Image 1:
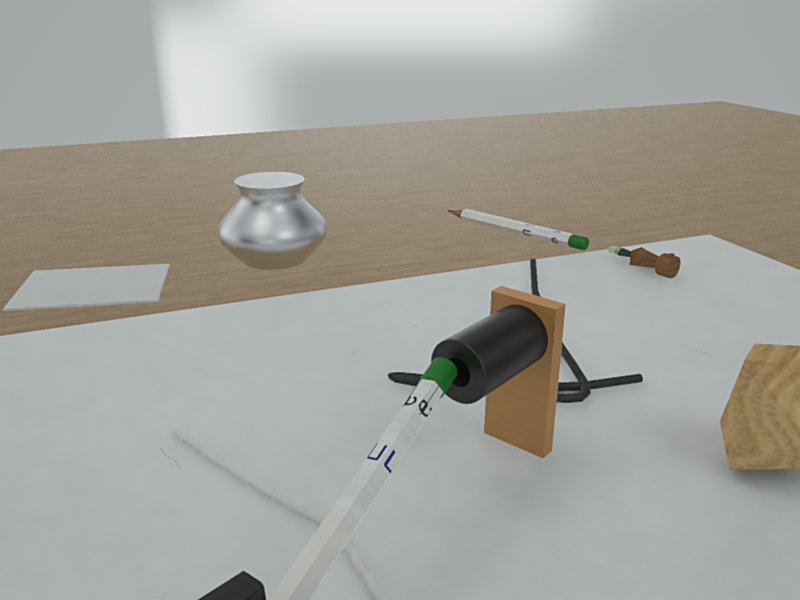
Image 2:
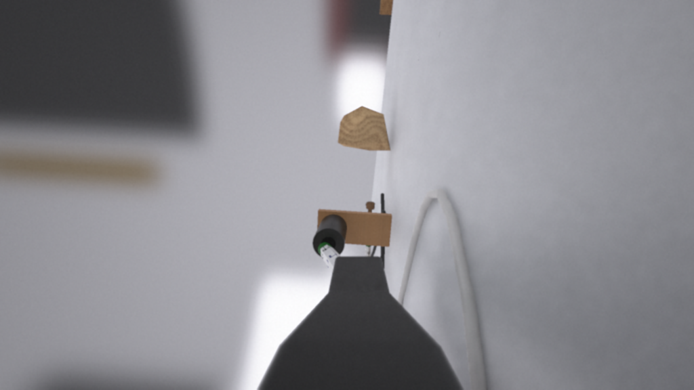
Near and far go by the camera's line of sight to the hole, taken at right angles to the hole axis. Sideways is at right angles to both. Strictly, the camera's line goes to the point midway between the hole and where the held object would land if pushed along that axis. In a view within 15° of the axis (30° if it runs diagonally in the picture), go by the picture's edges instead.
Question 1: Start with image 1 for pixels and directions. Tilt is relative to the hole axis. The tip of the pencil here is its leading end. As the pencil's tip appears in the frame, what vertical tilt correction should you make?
Tip tilted down

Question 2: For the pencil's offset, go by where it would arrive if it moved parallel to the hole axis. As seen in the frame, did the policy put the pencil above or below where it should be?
Above

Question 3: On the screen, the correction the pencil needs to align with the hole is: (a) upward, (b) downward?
(b) downward
